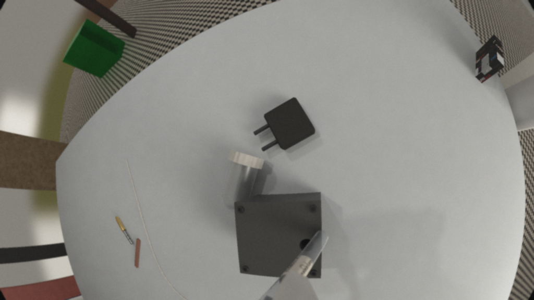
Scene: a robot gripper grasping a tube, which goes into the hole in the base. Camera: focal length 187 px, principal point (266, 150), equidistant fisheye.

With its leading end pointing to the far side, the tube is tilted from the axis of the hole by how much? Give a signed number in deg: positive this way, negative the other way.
-6.5
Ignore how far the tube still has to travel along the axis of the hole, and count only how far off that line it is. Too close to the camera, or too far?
Too close.
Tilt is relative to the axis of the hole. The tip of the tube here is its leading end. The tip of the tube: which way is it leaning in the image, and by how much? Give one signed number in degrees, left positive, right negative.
-14.2°
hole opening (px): (306, 245)
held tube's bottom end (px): (322, 235)
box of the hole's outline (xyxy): [299, 238, 313, 251]
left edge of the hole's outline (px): (299, 244)
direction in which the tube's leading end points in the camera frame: [0.51, 0.01, 0.86]
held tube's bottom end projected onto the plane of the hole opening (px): (322, 235)
